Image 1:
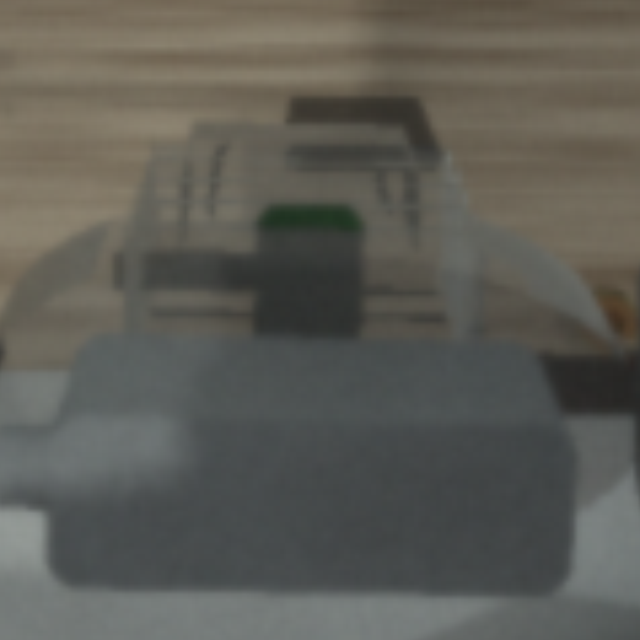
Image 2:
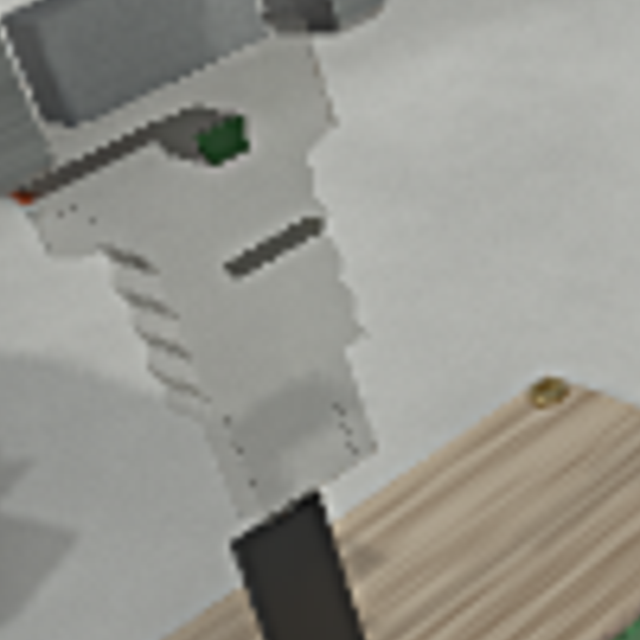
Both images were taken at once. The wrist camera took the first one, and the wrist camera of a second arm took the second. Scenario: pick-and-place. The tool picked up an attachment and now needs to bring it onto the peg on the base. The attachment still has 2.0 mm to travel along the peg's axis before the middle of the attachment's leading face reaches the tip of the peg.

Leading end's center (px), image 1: (297, 160)
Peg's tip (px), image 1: (363, 157)
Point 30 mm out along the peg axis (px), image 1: (379, 251)
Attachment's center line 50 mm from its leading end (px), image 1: (307, 421)
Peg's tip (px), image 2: (275, 518)
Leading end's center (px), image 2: (308, 480)
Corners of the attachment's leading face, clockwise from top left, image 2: (234, 512), (347, 437), (380, 450), (265, 527)
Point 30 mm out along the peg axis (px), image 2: (200, 288)
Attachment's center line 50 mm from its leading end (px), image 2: (154, 66)
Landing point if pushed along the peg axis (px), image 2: (312, 494)
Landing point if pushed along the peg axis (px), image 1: (297, 156)

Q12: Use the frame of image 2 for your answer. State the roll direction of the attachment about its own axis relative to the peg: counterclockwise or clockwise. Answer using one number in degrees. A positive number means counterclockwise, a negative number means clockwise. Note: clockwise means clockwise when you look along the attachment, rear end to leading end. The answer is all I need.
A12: -2

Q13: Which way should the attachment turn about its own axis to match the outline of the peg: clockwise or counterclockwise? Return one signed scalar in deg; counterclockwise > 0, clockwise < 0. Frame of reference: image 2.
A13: 2

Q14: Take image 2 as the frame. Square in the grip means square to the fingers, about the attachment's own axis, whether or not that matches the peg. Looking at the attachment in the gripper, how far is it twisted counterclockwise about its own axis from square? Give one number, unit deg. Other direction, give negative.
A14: -2

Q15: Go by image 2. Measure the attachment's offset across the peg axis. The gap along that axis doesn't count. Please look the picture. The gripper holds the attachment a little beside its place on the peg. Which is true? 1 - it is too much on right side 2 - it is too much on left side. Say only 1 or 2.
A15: 1

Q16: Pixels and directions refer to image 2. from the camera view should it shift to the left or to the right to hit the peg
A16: to the left

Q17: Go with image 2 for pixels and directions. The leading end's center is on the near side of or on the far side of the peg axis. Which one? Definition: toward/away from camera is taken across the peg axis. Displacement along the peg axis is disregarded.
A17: Far side

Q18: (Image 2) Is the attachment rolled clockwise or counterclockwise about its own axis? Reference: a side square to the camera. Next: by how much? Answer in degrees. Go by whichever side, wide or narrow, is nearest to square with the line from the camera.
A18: Counterclockwise, 27 degrees

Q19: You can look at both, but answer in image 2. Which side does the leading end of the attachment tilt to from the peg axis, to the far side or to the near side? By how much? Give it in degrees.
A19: Near side, 3 degrees

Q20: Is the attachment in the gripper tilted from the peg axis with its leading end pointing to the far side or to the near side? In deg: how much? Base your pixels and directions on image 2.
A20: Near side, 3 degrees

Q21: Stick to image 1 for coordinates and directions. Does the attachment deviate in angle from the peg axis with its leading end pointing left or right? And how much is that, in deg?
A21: Left, 1 degree

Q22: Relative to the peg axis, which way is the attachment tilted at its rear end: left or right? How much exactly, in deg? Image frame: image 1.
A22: Right, 1 degree
